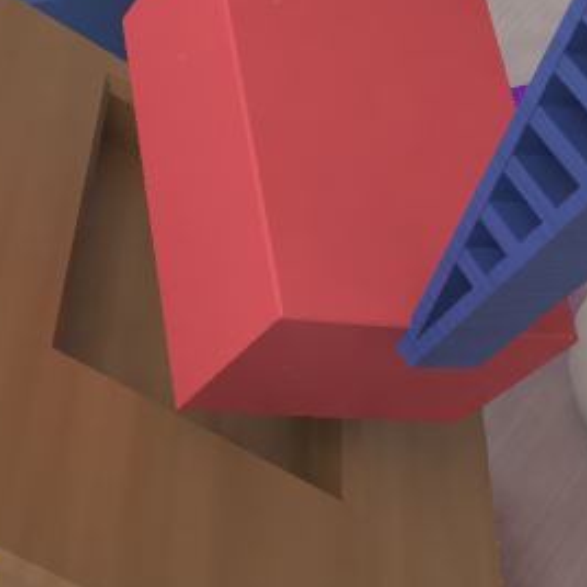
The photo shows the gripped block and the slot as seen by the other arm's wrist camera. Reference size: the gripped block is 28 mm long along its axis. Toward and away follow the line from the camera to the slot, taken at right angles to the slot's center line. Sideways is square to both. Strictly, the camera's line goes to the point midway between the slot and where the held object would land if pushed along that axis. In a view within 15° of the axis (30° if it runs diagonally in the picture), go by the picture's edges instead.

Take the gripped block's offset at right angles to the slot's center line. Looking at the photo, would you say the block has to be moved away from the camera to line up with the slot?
Yes

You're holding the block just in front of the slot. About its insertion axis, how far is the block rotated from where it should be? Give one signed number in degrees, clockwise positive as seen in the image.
-23°

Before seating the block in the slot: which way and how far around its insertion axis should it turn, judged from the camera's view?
clockwise 23°

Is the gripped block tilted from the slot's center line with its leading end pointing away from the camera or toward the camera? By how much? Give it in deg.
Away, 18°
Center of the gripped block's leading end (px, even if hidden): (285, 218)
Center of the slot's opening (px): (224, 272)
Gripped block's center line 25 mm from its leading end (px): (379, 125)
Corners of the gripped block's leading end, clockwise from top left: (124, 24), (372, 63), (453, 421), (177, 408)
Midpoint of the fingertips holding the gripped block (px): (325, 181)
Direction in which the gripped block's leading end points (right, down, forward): [-0.43, 0.50, 0.75]
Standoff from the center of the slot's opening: 14.8 mm
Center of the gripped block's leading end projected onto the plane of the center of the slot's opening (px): (224, 285)
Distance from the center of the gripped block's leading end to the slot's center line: 2.8 mm
